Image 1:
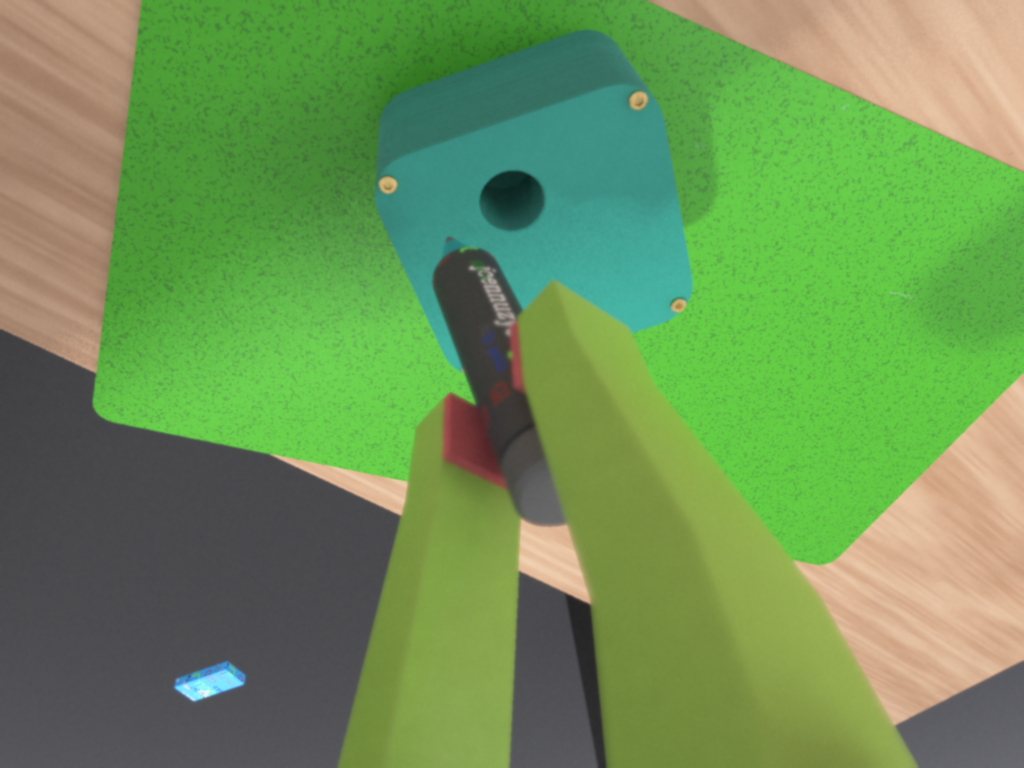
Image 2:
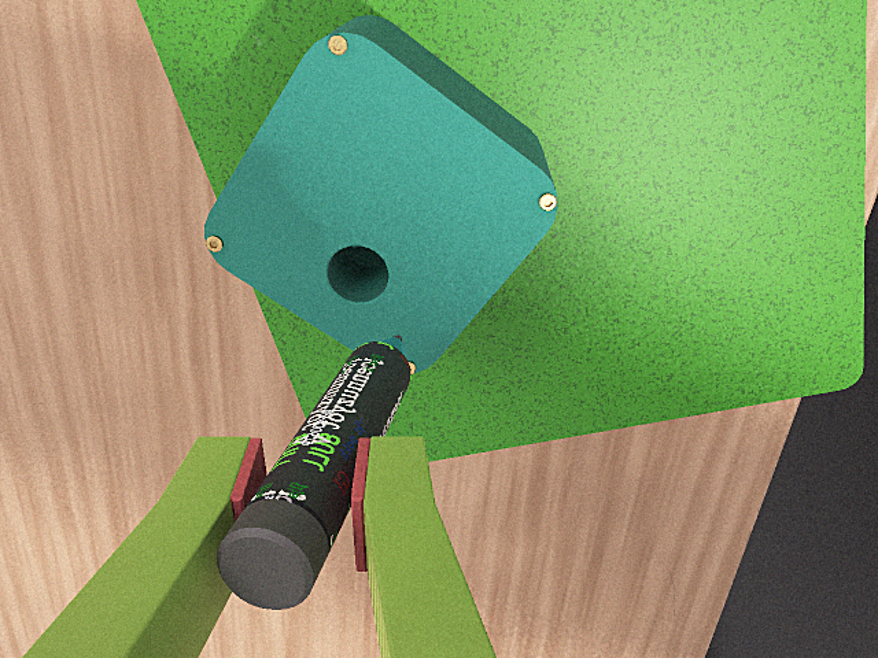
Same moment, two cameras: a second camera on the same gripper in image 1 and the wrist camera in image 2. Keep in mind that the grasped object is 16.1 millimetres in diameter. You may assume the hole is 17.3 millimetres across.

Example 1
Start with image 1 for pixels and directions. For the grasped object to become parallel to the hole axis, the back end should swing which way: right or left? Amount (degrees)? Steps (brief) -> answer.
Leading end at (449, 239)
50 mm back along its center line: (497, 346)
If it were straight, that would be at (460, 362)
The difference has a component of 39.1 px right
At about 4.99 px/mm, that's 39.1 / 4.99 = 7.8 mm
Its back end leans asin(7.8 / 50) = 9° that way, so its leading end points left
Answer: left, 9°

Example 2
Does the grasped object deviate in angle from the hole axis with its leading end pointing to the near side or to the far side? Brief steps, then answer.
If it were straight, the grasped object would be seen about 29° from end-on
It's seen about 28° from end-on
Its back end leans 29 - 28 = 1° to the near side, so its leading end points to the far side
Answer: far side
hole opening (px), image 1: (512, 202)
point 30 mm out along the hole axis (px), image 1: (525, 261)
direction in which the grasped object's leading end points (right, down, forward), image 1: [-0.26, -0.57, 0.78]
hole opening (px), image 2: (357, 275)
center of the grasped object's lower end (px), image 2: (398, 337)
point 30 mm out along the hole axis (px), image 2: (340, 325)
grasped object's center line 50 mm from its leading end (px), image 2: (344, 431)
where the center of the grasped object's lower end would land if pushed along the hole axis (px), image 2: (403, 315)
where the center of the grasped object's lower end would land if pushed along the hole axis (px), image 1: (446, 214)
